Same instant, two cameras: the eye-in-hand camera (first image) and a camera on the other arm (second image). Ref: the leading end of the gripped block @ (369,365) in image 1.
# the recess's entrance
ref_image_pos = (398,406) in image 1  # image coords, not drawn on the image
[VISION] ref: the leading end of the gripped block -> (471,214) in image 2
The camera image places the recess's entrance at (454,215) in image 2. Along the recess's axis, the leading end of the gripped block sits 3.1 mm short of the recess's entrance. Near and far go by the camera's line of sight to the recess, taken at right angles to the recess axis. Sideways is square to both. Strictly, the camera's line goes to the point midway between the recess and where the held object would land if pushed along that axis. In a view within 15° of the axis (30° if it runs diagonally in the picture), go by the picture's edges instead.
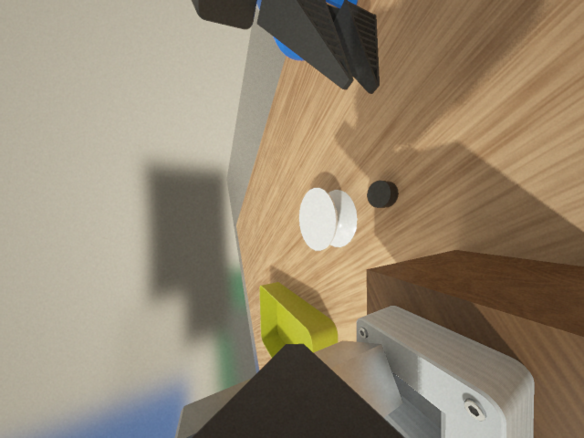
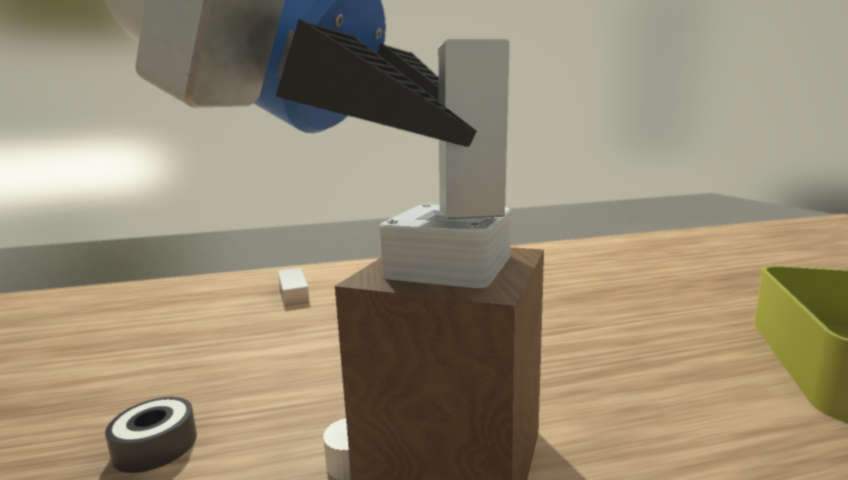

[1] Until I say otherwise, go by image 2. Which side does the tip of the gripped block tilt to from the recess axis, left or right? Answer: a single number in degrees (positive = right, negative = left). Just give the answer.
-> -1

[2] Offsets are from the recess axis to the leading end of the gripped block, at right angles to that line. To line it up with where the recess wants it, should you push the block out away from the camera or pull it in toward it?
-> Push out

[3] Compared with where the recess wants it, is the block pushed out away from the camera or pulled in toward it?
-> Pulled in

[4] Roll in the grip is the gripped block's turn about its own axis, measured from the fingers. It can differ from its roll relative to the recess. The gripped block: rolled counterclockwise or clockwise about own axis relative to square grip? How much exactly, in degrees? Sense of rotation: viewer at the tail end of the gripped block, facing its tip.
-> counterclockwise, 28°

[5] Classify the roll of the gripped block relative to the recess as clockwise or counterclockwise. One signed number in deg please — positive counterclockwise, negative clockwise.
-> +28
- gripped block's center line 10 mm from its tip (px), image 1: (351,375)
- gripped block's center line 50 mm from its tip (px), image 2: (472,92)
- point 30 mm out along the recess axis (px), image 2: (453,149)
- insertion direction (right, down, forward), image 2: [0.03, 0.97, 0.25]
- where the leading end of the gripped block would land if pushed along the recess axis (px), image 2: (471,221)
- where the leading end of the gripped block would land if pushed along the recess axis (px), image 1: (374,363)
